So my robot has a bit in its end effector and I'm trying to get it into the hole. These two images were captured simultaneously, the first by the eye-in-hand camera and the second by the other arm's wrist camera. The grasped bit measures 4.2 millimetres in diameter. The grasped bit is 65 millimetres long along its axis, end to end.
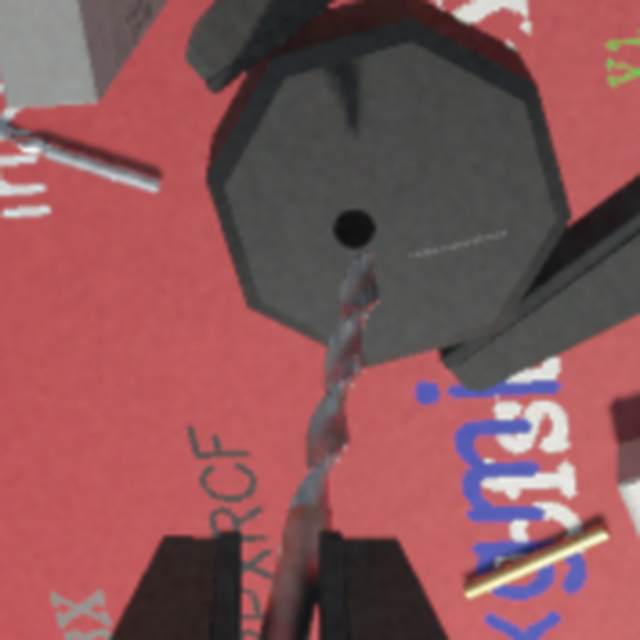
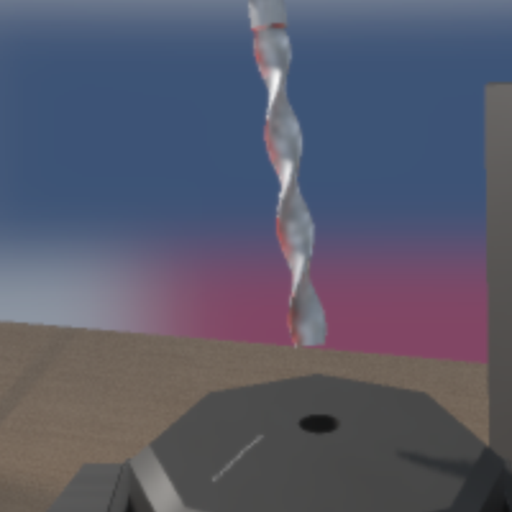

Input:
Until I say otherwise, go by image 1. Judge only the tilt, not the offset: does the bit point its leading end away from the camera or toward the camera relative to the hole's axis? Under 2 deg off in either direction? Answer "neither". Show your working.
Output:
If it were straight, the bit would be seen about 21° from end-on
It's seen about 39° from end-on
Its tail end leans 39 - 21 = 18° away from the camera, so its leading end points toward the camera
So: toward

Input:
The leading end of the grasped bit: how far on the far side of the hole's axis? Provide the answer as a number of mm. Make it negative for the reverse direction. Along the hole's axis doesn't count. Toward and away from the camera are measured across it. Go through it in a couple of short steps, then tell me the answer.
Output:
Image 1: leading end at [366, 265], hole at [354, 229]
Image 2: leading end at [309, 344], hole at [319, 423]
Let g be the gap along the axis, d the offset away from image 1's camera, and s the offset to the right in image 1
s ≈ 0.8 mm
In image 1 it looks 4.0 mm out along the axis: 0.33 g + 0.94 d - 0.01 s = 4.0
In image 2 it looks 8.5 mm out along the axis: 0.89 g + 0.23 d - 0.38 s = 8.5
Solving: g = 9.7 mm, d = 0.9 mm
So: 0.9
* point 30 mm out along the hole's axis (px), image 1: [367, 334]
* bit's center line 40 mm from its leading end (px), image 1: [303, 552]
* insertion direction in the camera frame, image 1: [-0.01, -0.27, 0.96]
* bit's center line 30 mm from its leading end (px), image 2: [276, 81]
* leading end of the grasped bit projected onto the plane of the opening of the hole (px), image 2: [309, 424]
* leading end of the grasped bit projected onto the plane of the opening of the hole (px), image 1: [362, 234]
